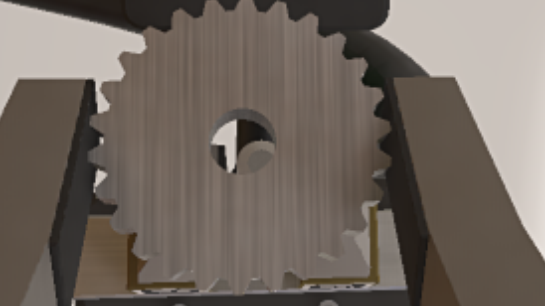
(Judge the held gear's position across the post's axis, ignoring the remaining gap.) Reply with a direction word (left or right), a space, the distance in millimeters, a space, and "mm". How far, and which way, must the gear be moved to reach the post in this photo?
right 2.3 mm
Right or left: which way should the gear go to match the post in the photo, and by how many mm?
Right, 2.3 mm
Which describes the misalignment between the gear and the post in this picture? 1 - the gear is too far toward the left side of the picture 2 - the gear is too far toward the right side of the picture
1
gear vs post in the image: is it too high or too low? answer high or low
high
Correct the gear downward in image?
Yes
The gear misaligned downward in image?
No
